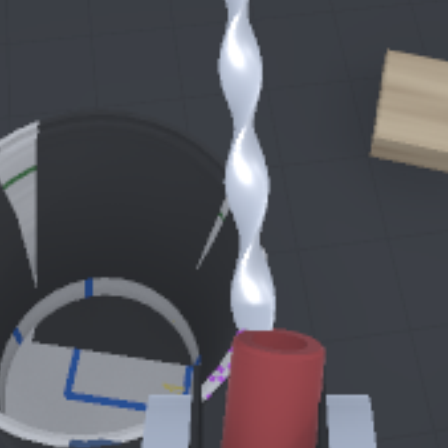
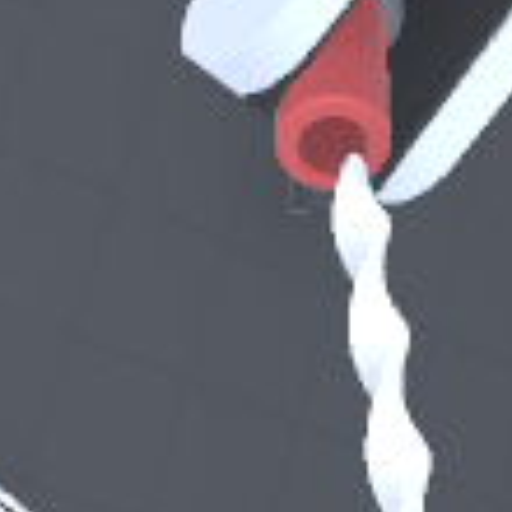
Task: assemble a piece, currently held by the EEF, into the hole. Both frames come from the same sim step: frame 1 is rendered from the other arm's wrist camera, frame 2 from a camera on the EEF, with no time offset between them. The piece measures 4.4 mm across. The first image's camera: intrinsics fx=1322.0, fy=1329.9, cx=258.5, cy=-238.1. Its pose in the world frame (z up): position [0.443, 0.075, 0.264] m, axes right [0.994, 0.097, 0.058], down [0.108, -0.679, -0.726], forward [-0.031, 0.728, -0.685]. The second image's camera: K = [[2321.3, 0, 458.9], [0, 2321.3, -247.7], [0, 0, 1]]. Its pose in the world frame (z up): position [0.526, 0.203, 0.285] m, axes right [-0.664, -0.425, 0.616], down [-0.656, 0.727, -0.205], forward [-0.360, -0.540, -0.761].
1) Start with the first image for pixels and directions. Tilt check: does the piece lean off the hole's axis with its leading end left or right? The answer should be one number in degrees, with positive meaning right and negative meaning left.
10
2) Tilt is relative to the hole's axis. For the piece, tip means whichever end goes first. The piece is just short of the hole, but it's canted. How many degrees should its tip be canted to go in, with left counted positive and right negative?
+10°
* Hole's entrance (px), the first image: (279, 341)
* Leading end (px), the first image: (254, 327)
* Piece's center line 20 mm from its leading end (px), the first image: (243, 117)
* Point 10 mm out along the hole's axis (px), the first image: (290, 235)
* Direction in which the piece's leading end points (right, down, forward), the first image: [0.06, 0.98, -0.17]
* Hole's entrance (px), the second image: (333, 146)
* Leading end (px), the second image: (354, 173)
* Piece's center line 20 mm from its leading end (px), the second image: (385, 371)
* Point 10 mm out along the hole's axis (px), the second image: (334, 225)
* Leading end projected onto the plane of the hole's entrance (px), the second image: (353, 166)
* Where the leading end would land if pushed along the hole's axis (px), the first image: (253, 337)
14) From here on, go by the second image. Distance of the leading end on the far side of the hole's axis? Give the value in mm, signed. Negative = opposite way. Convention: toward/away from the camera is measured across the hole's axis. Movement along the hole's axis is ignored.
2
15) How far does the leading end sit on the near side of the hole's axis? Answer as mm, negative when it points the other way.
-2
